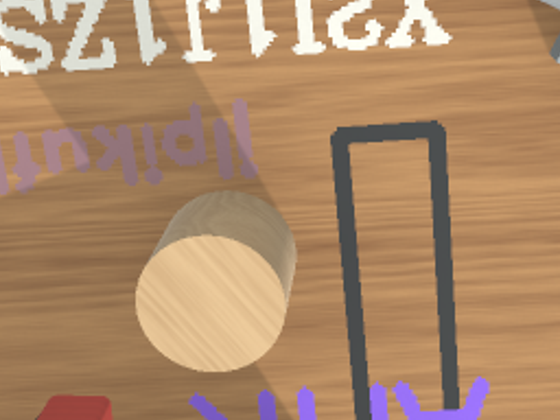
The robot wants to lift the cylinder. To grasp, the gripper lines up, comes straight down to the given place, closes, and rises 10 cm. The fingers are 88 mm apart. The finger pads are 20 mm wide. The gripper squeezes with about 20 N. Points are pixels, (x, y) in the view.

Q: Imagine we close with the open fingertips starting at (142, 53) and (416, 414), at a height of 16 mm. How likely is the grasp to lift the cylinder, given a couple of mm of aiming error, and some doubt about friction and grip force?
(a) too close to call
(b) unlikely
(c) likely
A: a
